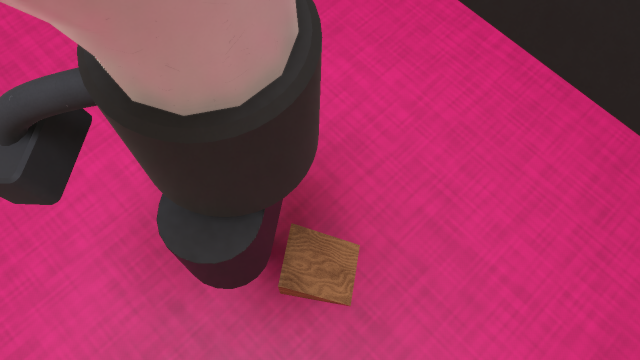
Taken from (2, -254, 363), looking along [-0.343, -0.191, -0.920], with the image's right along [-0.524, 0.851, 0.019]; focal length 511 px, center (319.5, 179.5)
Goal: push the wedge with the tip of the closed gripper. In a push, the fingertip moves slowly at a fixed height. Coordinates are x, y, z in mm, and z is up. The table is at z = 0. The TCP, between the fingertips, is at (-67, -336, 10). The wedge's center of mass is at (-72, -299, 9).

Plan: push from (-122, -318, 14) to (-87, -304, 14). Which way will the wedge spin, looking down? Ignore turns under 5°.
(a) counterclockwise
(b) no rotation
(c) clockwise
b
